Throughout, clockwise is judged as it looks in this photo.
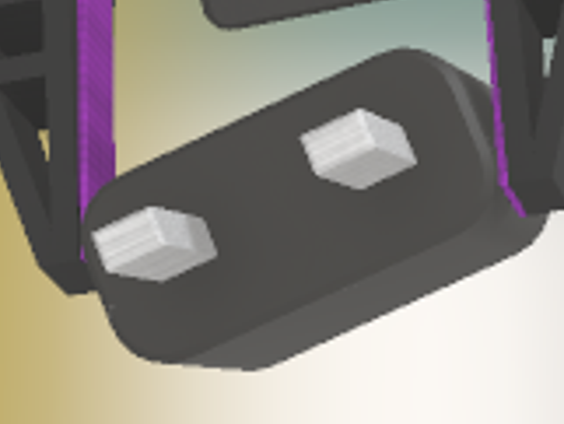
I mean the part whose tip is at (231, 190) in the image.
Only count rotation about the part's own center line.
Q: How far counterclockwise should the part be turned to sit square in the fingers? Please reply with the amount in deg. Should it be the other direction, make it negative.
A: -15
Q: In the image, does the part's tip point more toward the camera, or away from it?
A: Toward
